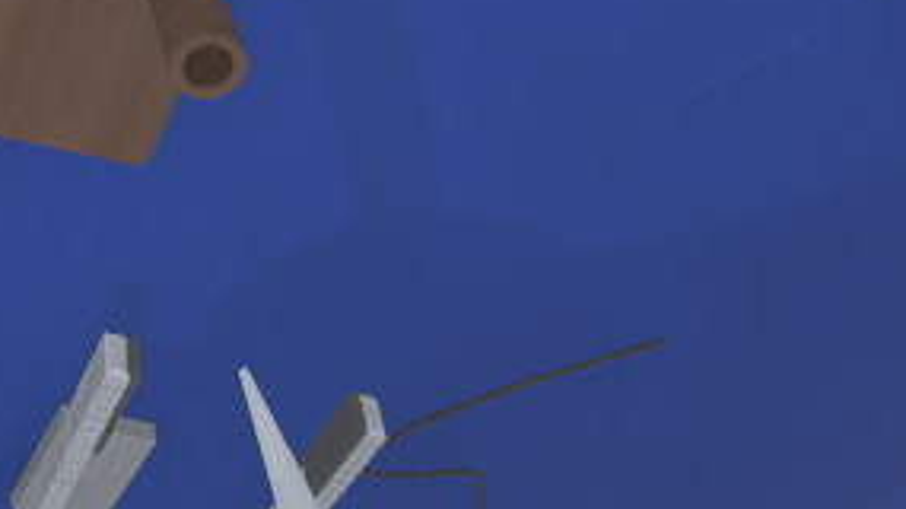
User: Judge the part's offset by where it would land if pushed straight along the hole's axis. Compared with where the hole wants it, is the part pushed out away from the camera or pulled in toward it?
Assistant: Pushed out
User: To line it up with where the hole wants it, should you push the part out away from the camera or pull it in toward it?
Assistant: Pull in
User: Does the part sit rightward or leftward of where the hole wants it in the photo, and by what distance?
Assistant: Leftward, 9 mm
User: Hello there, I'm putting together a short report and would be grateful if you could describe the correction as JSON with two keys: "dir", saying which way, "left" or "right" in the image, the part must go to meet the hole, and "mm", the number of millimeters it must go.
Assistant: {"dir": "right", "mm": 9}
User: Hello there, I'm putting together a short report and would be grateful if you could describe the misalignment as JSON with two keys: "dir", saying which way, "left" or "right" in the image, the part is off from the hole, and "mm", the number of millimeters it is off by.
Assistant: {"dir": "left", "mm": 9}
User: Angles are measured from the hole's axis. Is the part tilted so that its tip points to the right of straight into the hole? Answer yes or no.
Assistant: no
